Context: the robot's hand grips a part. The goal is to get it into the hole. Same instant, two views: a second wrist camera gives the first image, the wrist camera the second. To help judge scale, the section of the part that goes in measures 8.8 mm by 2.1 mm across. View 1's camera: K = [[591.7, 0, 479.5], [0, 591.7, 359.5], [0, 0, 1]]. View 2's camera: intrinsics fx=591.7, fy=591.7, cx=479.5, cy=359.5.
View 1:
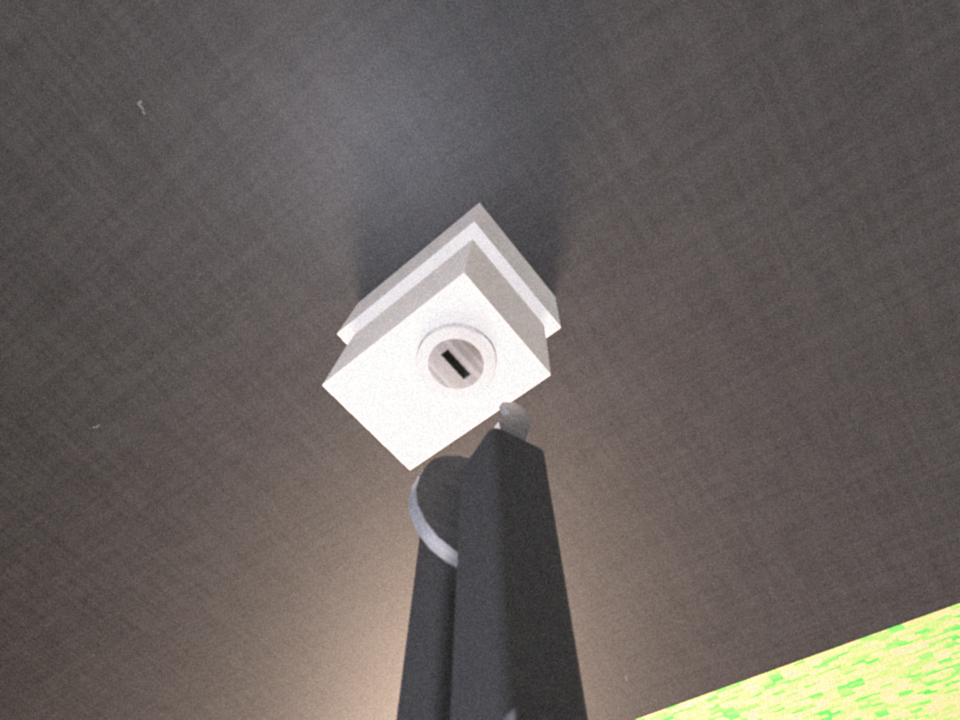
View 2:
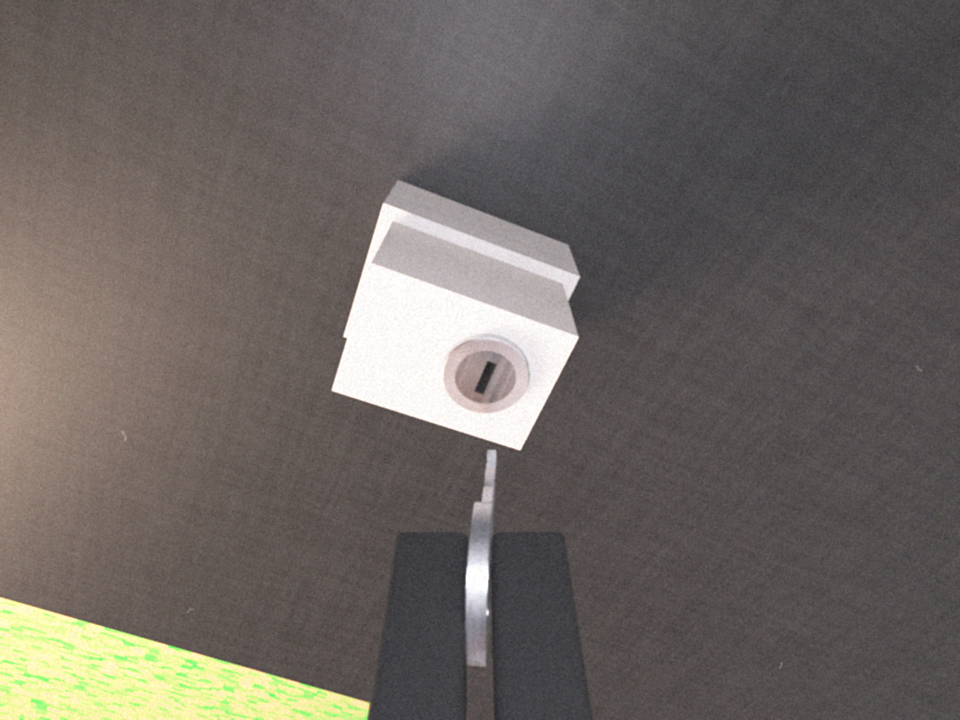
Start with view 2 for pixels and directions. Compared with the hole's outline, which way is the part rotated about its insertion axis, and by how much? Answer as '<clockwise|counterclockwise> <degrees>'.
counterclockwise 21
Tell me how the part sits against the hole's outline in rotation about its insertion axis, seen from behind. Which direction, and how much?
Counterclockwise, 21 degrees
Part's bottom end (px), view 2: (492, 460)
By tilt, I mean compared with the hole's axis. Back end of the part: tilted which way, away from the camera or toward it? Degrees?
Toward the camera, 10°
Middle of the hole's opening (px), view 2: (485, 377)
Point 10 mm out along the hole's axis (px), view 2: (485, 400)
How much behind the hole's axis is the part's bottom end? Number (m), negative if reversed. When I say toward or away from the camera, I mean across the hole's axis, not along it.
+0.0175
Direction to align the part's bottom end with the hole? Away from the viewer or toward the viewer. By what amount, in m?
Toward, 0.0175 m
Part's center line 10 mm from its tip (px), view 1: (509, 427)
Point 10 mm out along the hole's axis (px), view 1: (452, 382)
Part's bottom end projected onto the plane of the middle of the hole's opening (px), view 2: (491, 436)
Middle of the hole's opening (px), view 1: (455, 364)
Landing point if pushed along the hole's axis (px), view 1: (516, 390)
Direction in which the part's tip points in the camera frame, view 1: [0.23, -0.38, 0.90]
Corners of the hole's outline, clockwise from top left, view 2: (487, 360), (497, 363), (483, 394), (473, 391)
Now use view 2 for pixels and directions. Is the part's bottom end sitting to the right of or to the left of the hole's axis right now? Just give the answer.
Right
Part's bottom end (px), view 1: (516, 408)
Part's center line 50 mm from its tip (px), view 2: (478, 608)
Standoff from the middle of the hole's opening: 0.0094 m
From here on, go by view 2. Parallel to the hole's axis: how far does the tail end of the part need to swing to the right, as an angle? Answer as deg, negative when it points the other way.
+3
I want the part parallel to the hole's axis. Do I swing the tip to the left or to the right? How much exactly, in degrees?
Left, 3°
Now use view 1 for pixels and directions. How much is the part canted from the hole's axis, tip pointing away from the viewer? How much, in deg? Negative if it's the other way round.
+2
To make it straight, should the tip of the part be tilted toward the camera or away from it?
The tip should be tilted 2° toward the camera.
